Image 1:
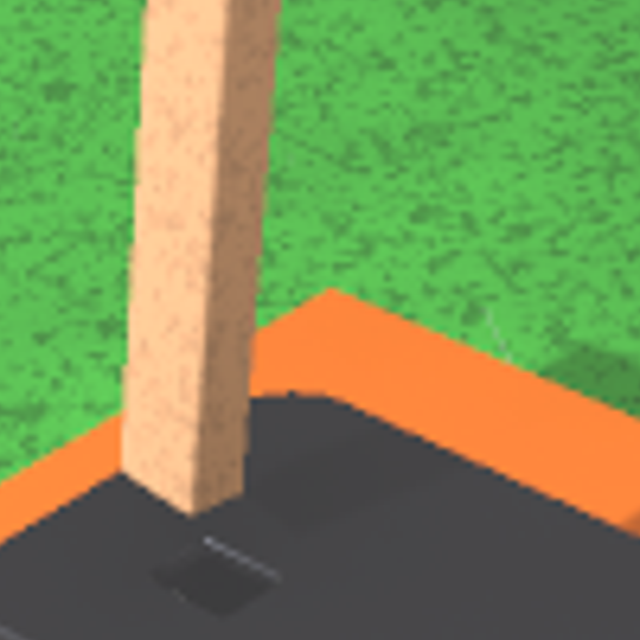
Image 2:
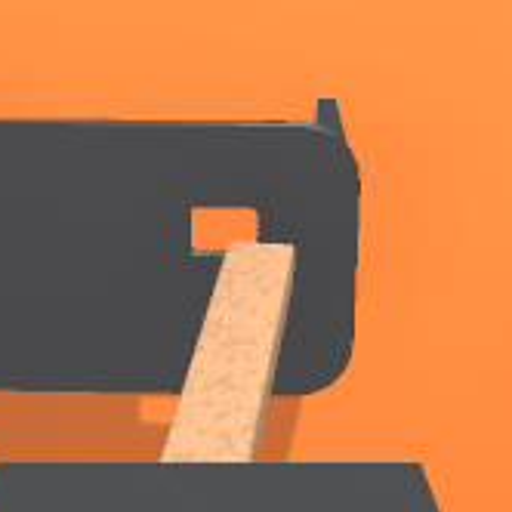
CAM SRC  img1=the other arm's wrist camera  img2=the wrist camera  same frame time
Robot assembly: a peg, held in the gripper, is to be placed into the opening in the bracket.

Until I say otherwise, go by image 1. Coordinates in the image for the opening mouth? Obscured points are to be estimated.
(213, 577)

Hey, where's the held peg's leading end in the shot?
(181, 479)

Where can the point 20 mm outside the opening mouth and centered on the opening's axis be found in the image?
(181, 383)

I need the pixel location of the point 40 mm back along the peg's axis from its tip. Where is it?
(209, 59)

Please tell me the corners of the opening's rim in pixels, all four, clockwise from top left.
(147, 576), (204, 539), (281, 579), (223, 616)

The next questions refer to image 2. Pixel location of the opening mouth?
(223, 231)

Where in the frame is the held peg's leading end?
(260, 262)

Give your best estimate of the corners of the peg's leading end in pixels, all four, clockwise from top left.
(228, 241), (294, 245), (293, 284), (228, 279)

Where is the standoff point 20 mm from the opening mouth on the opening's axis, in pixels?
(218, 278)

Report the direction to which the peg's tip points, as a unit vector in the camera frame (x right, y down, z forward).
[0.16, -0.48, 0.86]

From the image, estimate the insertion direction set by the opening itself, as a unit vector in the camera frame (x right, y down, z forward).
[0.05, -0.33, 0.94]

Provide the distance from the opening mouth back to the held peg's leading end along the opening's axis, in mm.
7 mm

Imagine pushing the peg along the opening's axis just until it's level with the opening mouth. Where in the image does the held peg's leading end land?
(261, 247)

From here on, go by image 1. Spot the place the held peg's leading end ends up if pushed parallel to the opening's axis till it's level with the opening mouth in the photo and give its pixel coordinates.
(191, 541)

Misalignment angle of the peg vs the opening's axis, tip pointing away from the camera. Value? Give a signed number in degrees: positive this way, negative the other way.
0

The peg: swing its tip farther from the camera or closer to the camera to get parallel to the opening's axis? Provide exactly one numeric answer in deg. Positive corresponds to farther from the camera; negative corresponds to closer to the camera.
0

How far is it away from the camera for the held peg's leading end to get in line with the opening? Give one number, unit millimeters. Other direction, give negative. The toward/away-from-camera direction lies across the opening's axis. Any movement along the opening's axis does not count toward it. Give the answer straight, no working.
-6

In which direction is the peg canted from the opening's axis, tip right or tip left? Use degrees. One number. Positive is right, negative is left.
-11

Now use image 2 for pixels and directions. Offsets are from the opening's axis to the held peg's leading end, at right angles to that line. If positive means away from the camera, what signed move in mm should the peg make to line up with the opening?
-2 mm

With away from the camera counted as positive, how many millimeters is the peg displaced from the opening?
2 mm
